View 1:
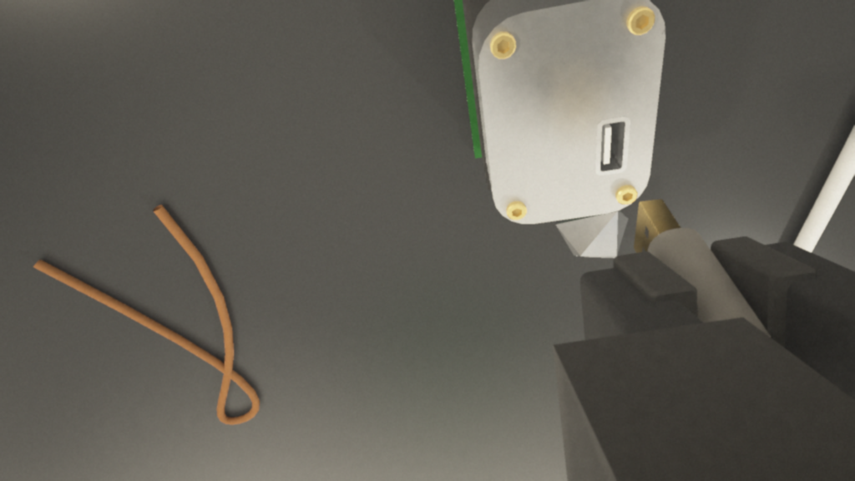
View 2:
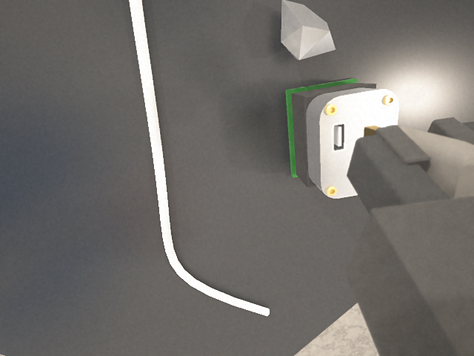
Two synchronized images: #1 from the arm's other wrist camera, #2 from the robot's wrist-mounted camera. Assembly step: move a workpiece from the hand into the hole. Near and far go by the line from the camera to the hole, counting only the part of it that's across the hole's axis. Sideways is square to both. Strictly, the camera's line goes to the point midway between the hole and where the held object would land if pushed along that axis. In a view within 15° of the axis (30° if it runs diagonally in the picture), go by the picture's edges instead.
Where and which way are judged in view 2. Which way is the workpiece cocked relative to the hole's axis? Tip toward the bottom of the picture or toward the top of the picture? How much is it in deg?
0 degrees
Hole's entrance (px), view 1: [612, 147]
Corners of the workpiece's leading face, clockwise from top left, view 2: [363, 126], [375, 124], [372, 154], [361, 156]
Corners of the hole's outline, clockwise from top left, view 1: [602, 124], [625, 120], [622, 168], [600, 171]
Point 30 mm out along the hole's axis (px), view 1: [658, 222]
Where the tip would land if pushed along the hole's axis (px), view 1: [611, 162]
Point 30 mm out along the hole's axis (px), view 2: [375, 154]
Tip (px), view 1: [647, 223]
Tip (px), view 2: [368, 140]
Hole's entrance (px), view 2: [339, 137]
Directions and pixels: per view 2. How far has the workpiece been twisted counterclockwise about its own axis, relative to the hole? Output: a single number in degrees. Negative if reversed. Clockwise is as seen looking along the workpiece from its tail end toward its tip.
-1
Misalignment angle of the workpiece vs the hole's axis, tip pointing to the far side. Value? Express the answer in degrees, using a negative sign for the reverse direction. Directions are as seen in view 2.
0
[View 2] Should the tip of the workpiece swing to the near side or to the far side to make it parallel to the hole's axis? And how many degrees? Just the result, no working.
0 degrees
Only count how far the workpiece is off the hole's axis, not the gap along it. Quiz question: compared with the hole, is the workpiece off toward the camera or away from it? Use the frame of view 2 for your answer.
Toward it
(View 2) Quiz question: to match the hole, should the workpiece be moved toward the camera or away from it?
Away from it
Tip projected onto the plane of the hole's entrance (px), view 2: [338, 129]
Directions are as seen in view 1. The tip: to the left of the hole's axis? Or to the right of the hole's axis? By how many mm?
Left, 1.8 mm
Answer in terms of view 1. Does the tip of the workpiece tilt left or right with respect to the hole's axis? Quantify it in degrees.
0 degrees
